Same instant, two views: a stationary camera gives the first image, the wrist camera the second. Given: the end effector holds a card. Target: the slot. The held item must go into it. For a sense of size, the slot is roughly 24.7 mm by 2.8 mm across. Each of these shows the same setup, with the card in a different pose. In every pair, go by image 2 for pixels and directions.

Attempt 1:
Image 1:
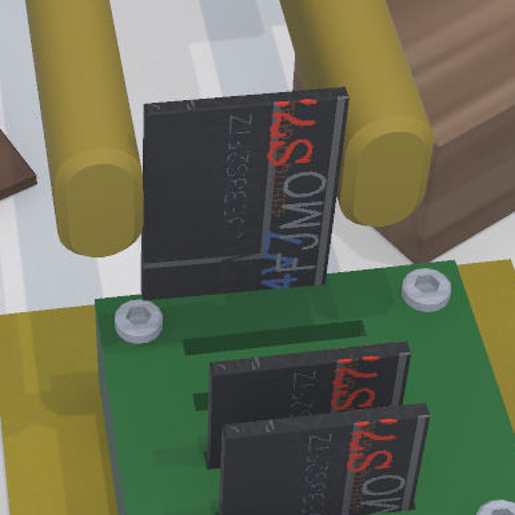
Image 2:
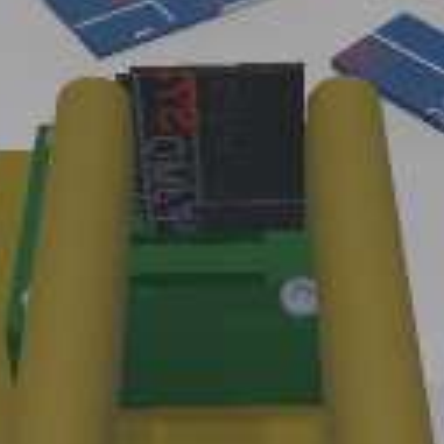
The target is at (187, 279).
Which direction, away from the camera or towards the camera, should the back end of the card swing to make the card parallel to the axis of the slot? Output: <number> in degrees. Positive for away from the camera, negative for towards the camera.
3
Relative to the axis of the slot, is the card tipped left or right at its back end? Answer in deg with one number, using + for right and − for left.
-2
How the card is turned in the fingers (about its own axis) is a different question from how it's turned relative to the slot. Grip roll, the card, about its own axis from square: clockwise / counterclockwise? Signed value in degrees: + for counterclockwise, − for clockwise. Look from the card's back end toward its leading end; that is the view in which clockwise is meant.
0
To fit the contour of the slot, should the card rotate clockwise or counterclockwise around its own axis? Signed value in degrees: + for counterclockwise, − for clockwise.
0
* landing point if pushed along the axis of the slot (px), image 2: (225, 279)
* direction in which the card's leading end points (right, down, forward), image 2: [-0.01, 0.73, 0.68]

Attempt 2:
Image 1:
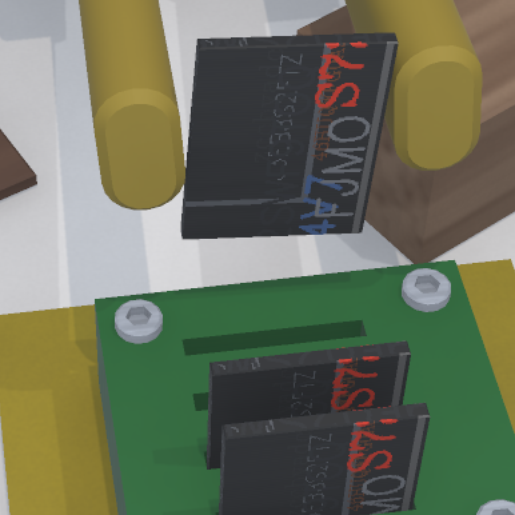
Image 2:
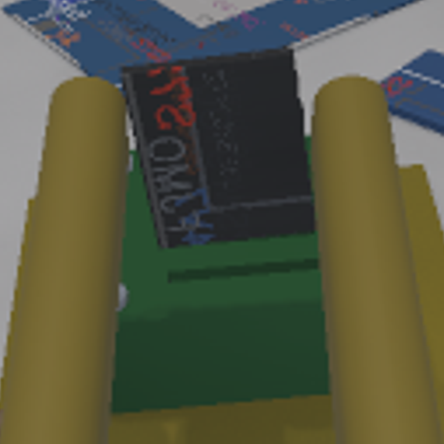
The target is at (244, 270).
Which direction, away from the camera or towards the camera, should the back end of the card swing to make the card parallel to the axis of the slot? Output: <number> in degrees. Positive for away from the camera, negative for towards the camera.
3
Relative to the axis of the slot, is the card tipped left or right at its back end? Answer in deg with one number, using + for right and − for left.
-4
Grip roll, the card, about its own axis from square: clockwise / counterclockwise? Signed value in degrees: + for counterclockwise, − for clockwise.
0
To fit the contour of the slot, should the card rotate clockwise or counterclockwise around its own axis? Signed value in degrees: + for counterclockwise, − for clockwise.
2
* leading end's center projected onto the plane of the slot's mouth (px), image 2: (243, 301)
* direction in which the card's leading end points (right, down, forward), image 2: [0.10, 0.80, 0.59]

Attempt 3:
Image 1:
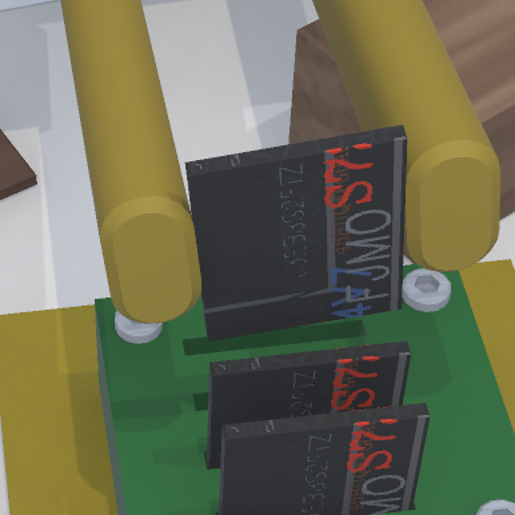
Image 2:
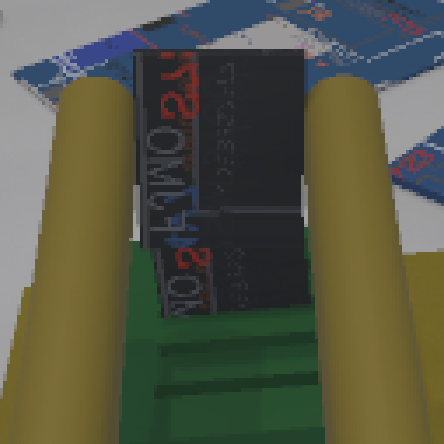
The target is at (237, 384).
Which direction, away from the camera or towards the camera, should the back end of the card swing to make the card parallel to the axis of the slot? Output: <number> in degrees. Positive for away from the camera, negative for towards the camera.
-3
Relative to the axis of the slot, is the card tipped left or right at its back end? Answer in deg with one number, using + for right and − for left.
6
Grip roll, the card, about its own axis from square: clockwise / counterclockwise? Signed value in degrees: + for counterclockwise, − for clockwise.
-1
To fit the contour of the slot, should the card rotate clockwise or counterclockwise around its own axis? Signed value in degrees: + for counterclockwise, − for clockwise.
0
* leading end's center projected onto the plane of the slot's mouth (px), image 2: (232, 335)
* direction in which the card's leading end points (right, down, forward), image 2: [-0.03, 0.88, 0.47]
